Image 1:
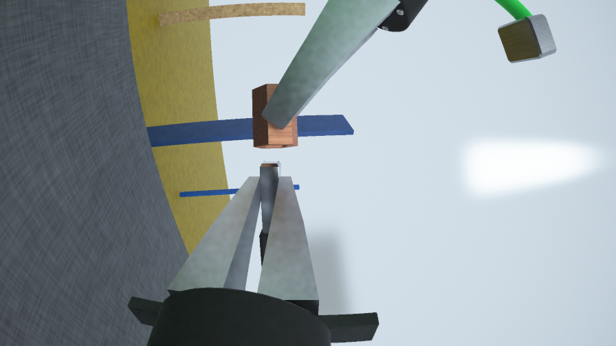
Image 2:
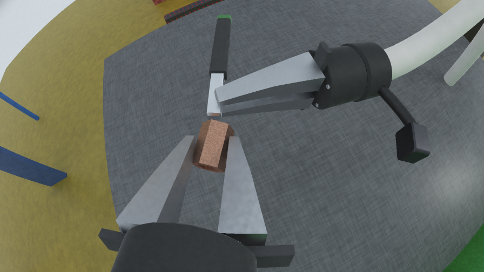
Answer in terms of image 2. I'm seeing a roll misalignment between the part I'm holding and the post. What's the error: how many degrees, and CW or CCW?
19° CCW
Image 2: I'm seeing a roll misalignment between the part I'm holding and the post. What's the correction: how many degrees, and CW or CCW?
19° CW
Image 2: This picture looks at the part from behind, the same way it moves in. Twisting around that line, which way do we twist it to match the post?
Clockwise.
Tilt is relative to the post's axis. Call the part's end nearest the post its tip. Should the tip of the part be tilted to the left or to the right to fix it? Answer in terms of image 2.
The tip should be tilted to the left.
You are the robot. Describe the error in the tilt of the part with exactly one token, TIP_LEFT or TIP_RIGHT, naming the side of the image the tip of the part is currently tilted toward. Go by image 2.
TIP_RIGHT
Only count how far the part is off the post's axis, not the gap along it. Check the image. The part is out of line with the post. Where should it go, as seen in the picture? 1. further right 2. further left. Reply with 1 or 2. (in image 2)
2
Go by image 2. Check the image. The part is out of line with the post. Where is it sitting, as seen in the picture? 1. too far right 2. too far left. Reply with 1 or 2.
1
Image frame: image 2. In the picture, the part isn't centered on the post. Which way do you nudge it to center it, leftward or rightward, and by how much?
Leftward, 4.6 mm
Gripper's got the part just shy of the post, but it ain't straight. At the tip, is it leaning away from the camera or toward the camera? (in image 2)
Toward
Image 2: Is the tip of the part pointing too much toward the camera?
Yes
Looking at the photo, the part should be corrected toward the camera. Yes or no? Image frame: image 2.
No
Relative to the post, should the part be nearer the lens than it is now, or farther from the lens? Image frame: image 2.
Farther
